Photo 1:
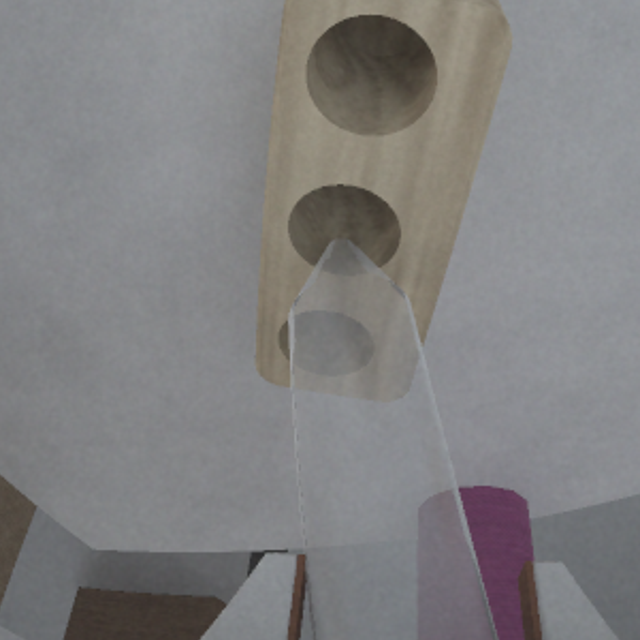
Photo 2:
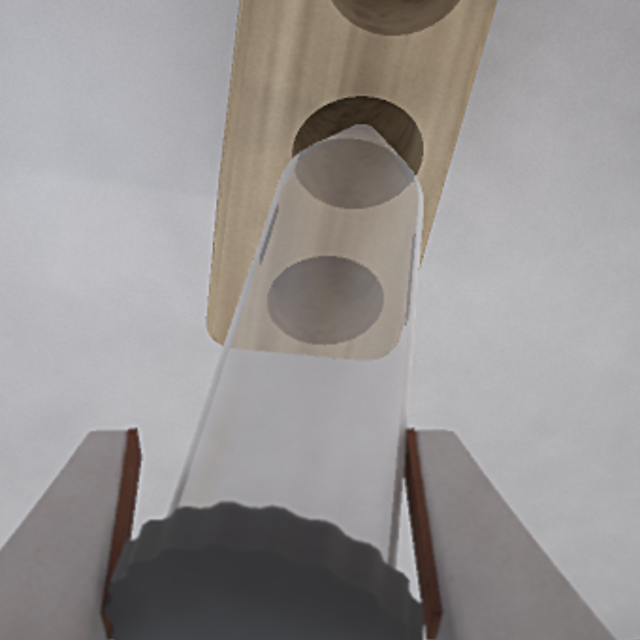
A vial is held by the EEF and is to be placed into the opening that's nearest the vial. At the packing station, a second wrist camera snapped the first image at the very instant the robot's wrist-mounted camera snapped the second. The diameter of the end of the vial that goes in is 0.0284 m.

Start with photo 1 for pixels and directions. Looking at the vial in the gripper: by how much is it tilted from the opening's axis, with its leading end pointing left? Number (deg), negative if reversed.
11

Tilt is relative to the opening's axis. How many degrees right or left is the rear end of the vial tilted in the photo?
11° right.

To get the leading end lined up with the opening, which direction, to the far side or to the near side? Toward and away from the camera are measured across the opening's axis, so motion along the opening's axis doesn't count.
near side
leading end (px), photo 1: [340, 248]
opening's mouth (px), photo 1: [344, 232]
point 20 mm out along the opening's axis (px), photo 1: [335, 285]
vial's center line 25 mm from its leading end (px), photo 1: [350, 318]
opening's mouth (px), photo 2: [357, 155]
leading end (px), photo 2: [362, 138]
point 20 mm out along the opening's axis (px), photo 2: [365, 206]
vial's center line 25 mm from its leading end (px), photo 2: [349, 201]
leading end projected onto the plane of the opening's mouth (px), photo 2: [362, 136]
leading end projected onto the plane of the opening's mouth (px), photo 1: [341, 247]
